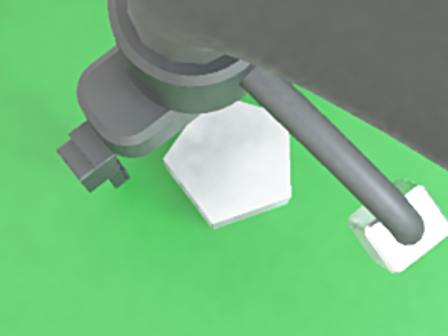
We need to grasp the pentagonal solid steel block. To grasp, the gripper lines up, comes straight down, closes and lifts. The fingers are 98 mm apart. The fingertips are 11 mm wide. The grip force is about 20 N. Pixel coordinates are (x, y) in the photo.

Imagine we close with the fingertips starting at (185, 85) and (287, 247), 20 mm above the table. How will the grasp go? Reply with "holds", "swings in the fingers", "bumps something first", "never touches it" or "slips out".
holds
